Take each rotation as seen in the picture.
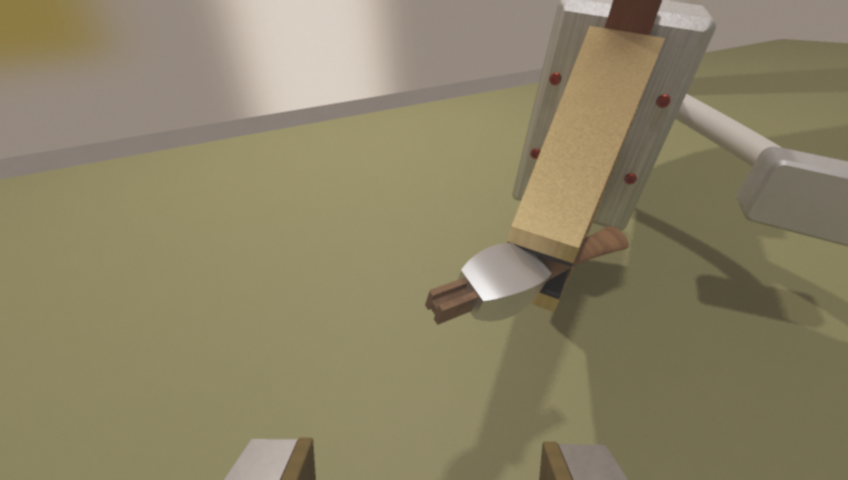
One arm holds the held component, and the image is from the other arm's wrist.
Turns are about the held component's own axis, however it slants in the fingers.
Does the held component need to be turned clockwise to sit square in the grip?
no
